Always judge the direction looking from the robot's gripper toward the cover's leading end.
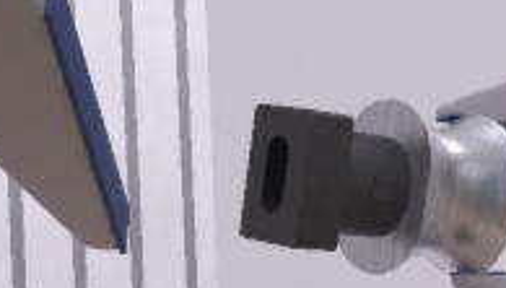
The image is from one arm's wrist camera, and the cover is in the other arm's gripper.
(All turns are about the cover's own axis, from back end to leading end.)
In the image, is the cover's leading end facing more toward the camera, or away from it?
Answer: toward
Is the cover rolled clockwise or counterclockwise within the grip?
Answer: counterclockwise
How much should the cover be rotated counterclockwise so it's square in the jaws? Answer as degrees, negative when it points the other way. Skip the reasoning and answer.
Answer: -18
